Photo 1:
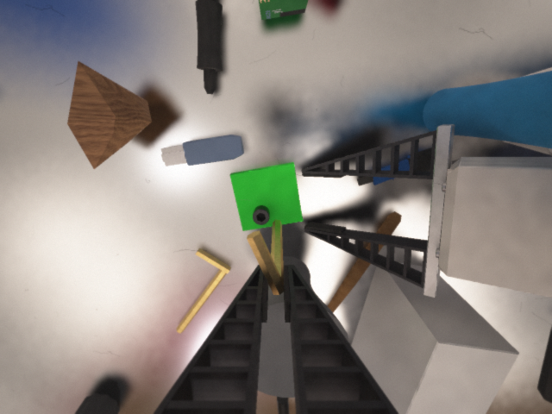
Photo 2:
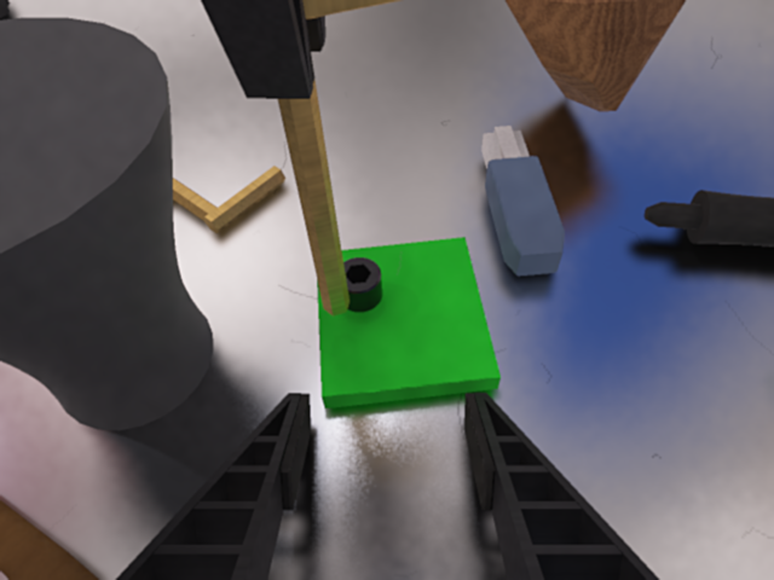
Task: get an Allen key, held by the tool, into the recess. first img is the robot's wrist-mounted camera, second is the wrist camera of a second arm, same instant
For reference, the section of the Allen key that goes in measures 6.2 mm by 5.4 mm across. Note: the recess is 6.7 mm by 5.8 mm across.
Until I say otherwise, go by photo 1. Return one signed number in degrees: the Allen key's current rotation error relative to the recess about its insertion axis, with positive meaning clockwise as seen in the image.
-12.0

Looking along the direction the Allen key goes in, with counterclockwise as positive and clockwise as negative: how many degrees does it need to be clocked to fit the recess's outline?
-12.0°

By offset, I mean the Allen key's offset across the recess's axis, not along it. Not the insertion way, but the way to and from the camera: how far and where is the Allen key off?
3.0 mm too far from the camera

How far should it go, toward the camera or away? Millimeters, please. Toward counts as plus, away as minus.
+3.0 mm

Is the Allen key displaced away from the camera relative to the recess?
Yes

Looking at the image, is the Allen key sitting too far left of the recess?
No

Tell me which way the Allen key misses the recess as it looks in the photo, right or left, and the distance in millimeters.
Right, 10.9 millimeters
